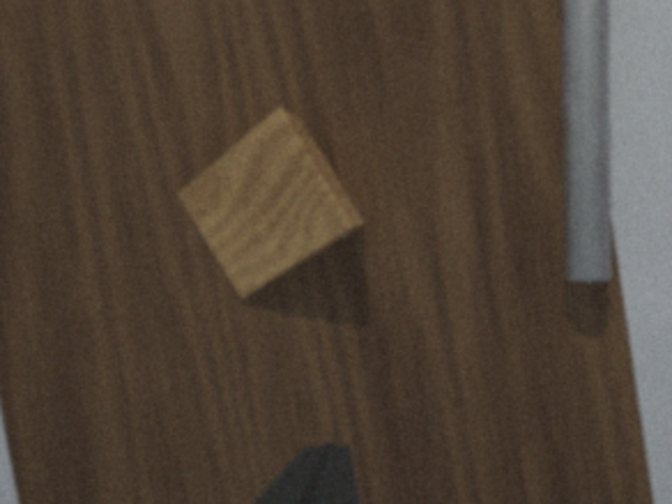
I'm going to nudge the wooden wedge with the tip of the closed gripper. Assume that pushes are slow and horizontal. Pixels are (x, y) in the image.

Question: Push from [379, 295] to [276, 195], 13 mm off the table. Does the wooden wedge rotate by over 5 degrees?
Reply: No.
